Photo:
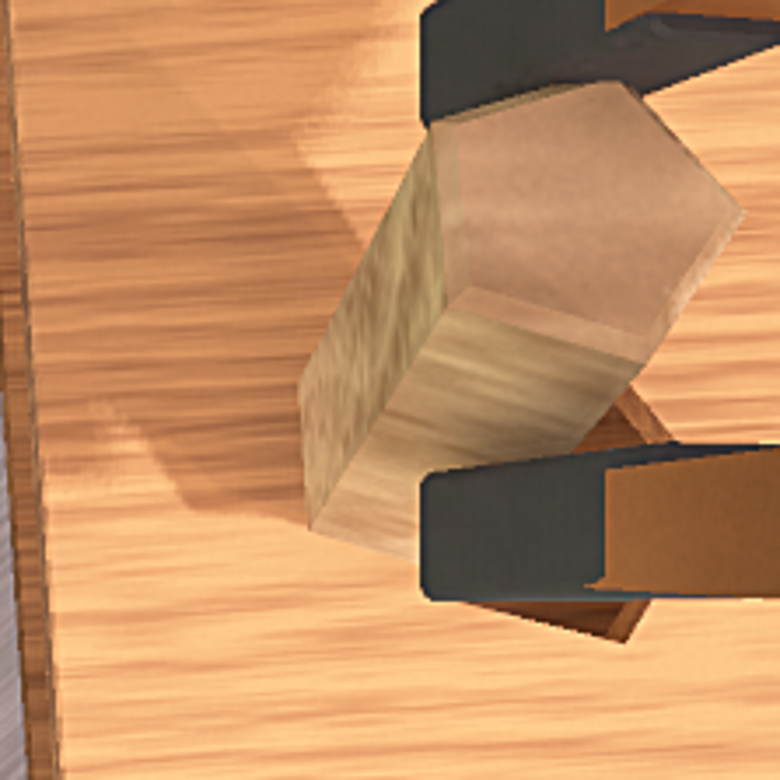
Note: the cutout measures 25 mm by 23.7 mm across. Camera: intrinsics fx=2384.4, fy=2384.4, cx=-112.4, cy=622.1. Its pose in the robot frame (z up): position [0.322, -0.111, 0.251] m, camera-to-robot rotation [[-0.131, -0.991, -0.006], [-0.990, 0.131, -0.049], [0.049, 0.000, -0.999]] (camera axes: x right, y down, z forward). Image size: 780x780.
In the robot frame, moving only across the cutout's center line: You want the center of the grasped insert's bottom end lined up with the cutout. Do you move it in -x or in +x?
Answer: -x

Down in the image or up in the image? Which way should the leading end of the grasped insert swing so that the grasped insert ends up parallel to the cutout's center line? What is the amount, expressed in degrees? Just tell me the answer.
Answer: up, 16°

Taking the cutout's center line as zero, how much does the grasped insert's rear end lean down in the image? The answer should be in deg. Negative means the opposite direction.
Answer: -16

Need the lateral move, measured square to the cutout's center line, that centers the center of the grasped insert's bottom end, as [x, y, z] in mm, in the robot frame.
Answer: [-5.2, -14.7, 0.0]

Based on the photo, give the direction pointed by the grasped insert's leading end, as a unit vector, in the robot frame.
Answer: [-0.28, 0.02, -0.96]
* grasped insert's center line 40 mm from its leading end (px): [549, 254]
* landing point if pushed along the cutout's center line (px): [394, 464]
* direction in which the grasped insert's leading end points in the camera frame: [-0.03, 0.28, 0.96]

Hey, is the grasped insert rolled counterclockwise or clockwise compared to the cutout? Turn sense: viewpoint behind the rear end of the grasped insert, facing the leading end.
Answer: clockwise

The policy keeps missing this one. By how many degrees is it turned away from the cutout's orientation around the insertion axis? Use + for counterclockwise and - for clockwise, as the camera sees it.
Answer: -4°

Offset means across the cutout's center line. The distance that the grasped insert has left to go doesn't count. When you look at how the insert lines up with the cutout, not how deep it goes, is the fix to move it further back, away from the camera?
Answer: Yes

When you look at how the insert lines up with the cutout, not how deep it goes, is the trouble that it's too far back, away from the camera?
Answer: No
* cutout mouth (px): [569, 502]
